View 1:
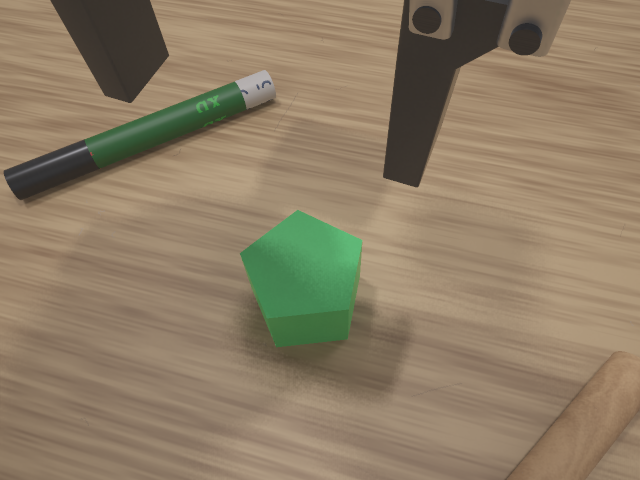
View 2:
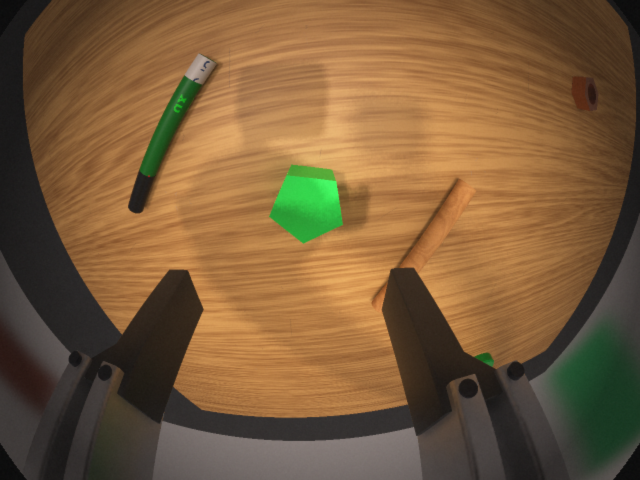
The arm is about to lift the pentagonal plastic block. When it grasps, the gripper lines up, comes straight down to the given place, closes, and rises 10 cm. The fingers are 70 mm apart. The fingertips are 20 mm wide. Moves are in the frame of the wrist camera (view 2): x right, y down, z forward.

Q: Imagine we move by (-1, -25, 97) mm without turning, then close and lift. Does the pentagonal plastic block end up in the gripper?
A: No.
